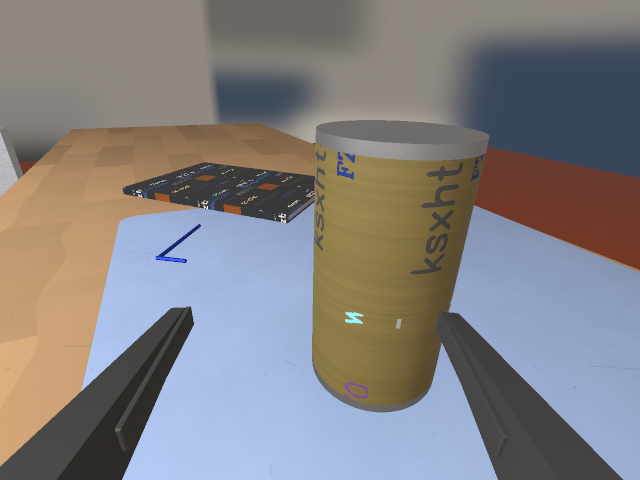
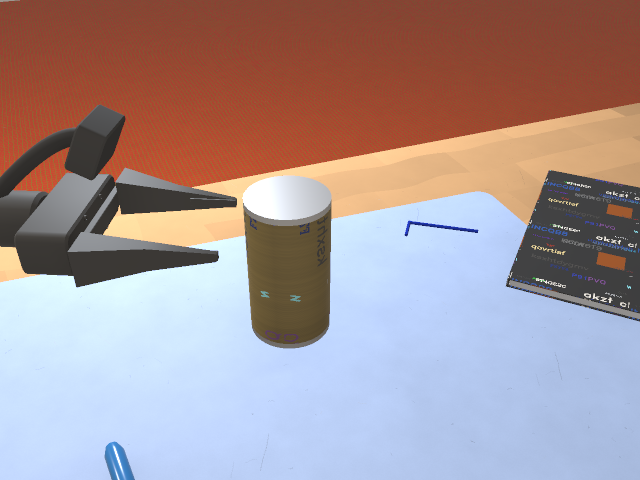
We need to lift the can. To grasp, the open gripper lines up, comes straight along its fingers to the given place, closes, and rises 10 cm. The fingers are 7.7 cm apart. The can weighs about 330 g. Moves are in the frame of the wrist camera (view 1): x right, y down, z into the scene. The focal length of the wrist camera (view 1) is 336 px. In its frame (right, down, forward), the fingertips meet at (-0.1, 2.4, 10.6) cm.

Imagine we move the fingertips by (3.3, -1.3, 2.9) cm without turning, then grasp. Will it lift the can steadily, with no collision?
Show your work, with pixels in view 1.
Open fingertips: (303, 265) and (494, 269)
Their height above the table: 7.2 cm
Way in: clear.
The fingers overlap it by 1.0 cm from their tips.
They meet a corner or a slope.
That's too steep for friction to hold.
Answer: No.

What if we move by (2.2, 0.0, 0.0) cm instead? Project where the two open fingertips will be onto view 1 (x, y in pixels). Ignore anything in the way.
(264, 315) and (507, 319)

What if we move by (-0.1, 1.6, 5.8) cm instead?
(237, 321) and (394, 324)
